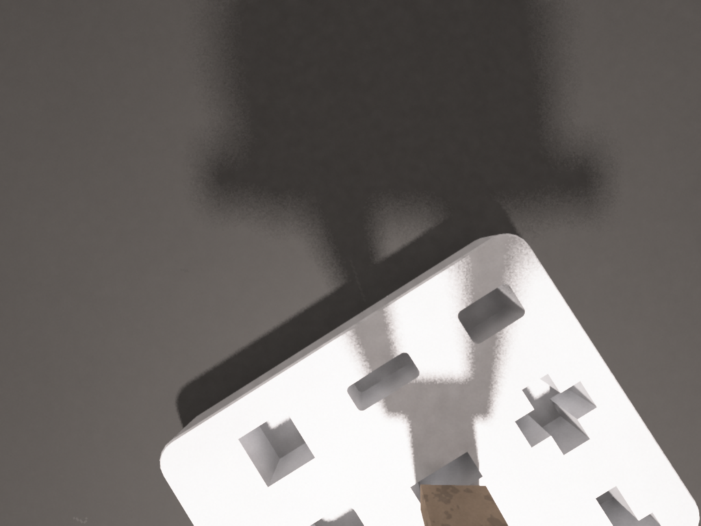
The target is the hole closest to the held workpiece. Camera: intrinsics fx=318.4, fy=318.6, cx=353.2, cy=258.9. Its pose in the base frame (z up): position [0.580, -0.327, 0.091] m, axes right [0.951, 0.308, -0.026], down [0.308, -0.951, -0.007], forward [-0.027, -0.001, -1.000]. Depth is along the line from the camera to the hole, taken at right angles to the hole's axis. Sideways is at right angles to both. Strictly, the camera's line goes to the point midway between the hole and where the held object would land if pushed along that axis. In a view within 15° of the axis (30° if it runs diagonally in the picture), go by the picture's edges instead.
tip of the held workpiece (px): (453, 497)
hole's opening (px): (446, 481)
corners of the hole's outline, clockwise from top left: (409, 487), (467, 451), (483, 476), (425, 512)
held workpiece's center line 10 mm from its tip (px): (463, 524)
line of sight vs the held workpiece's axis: 38 deg
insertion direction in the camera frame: [0.03, 0.01, 1.00]
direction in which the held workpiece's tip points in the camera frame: [0.02, 0.00, 1.00]
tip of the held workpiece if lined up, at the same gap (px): (450, 491)
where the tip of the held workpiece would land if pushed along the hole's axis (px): (449, 487)
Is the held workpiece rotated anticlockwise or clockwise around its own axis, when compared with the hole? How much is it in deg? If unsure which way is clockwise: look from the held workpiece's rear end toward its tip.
clockwise, 33 deg
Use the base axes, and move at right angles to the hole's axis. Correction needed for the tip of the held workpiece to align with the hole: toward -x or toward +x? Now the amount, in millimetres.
-x, 1 mm
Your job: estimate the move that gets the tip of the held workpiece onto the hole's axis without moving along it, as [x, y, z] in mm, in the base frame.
[-1.4, 1.5, 0.0]
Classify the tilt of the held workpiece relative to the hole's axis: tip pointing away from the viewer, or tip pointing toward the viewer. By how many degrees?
0 deg
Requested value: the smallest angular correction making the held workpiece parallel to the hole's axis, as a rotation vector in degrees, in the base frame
[0, -1, 0]
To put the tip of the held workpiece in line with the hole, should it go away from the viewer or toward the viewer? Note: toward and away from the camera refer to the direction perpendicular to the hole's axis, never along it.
toward
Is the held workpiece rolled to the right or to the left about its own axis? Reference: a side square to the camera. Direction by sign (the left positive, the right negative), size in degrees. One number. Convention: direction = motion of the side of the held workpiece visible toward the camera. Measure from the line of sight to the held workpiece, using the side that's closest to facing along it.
-22
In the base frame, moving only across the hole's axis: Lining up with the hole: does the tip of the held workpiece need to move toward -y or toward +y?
+y
